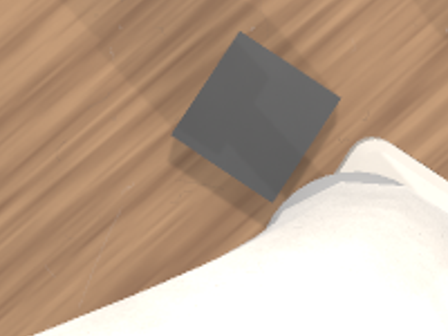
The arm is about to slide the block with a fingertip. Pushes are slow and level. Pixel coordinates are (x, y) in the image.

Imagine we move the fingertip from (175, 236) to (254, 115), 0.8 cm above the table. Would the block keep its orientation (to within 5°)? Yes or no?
Yes
